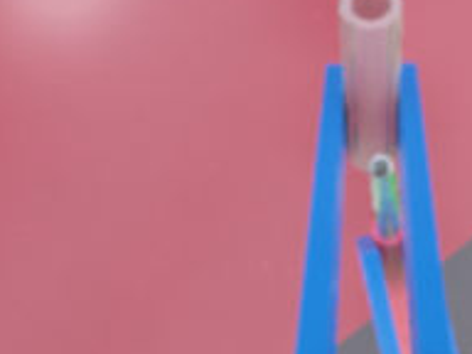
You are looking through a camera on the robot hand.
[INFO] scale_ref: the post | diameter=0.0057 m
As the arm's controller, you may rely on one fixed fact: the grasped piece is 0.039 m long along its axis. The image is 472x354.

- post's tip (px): (380, 166)
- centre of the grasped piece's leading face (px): (371, 148)
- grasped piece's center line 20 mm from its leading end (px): (371, 82)
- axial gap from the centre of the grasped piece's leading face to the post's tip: 7 mm
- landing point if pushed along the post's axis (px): (374, 167)
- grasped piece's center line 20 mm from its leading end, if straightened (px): (363, 85)

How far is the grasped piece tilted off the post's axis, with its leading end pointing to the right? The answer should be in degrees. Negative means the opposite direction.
-3.8
